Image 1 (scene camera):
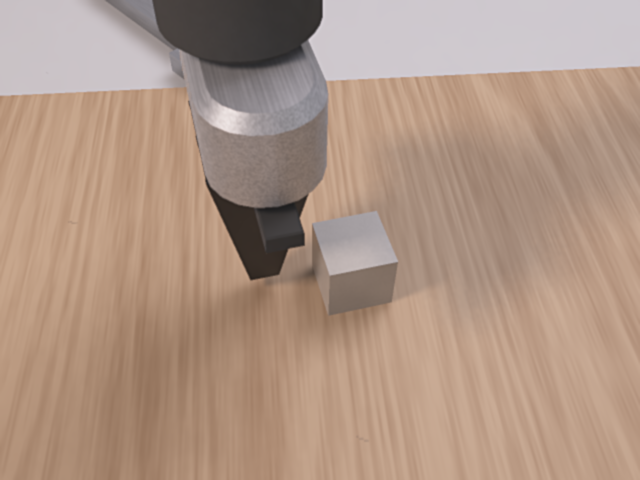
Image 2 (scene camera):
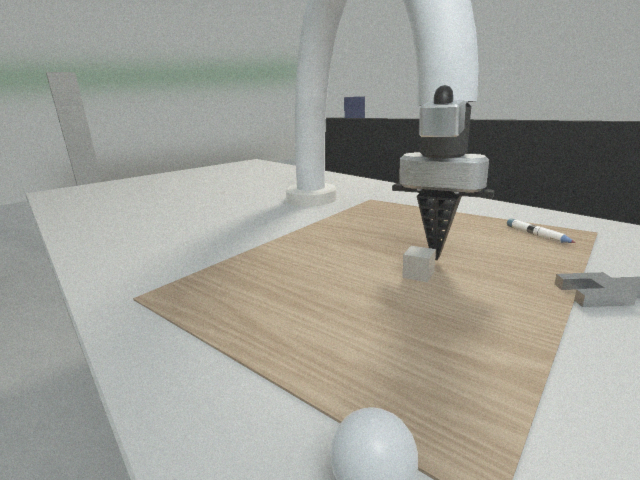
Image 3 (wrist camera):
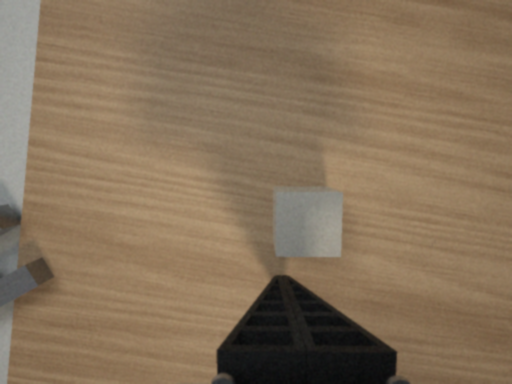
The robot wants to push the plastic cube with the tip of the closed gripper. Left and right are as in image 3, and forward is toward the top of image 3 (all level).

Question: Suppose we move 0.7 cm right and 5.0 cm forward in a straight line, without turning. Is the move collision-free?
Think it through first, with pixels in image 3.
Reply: Path of the gripper's tip: [281, 287] to [298, 174]
Height above the table: 0.7 cm to 0.7 cm
After 1.2 cm, a finger hits the plastic cube at [286, 256].
Answer: No
